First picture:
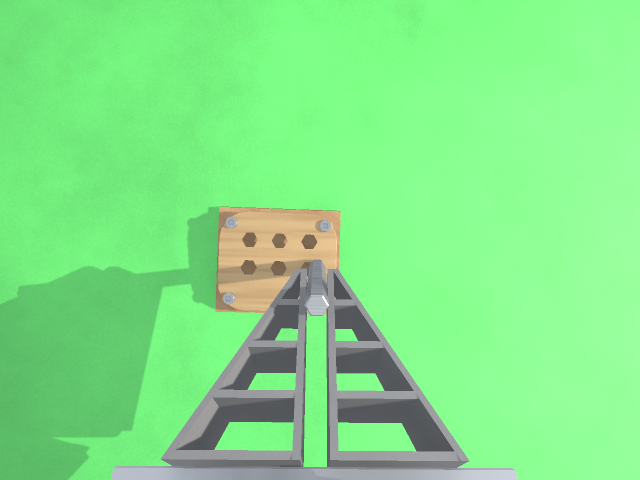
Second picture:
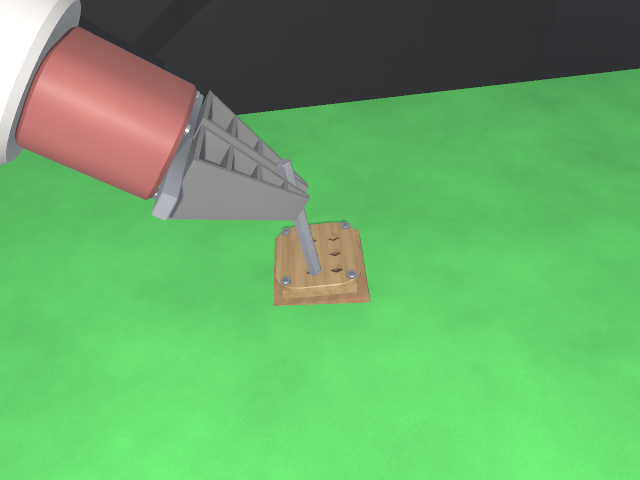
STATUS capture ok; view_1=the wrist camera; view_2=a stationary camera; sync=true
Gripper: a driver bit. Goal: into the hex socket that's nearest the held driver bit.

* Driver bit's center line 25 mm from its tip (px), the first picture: [317, 278]
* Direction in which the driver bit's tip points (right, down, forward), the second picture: [0.22, 0.79, 0.58]
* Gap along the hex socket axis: 2 mm
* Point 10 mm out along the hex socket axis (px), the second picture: [310, 255]
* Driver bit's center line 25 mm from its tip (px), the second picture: [303, 231]
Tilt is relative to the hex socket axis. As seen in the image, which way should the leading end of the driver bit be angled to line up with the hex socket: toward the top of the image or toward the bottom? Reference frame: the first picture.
bottom
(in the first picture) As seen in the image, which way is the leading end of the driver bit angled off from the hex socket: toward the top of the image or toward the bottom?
top
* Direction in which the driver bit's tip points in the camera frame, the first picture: [-0.01, -0.11, 0.99]
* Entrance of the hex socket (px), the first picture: [308, 269]
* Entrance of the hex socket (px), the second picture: [312, 270]
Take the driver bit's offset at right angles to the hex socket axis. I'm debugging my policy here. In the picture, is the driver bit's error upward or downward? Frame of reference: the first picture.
Upward
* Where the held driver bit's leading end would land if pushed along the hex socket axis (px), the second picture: [315, 275]
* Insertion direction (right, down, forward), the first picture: [-0.04, 0.01, 1.00]
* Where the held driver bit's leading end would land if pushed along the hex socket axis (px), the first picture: [317, 266]
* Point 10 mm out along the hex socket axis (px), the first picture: [308, 270]
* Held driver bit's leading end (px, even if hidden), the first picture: [317, 266]
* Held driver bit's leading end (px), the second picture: [315, 271]
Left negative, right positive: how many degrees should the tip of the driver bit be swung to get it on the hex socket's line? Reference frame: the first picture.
-2°
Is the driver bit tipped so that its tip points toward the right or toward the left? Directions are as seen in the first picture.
Its tip points toward the right.
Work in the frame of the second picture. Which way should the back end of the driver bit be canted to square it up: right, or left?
It should be canted right.
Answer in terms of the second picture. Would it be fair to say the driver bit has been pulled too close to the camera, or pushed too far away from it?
pulled
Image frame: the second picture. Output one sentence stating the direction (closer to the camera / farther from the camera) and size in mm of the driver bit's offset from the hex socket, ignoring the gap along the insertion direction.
The driver bit is 4 mm closer to the camera.
